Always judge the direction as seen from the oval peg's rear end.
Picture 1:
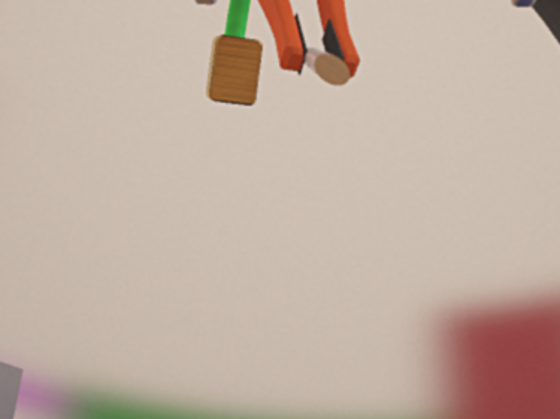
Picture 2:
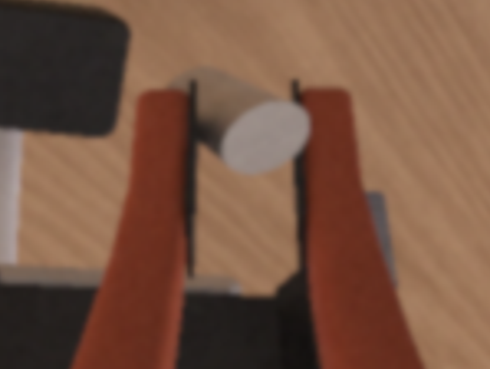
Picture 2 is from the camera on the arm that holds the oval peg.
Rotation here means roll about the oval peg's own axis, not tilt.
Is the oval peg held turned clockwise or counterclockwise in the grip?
Counterclockwise

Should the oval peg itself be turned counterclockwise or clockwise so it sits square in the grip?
Clockwise

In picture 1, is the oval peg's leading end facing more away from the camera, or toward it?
Toward
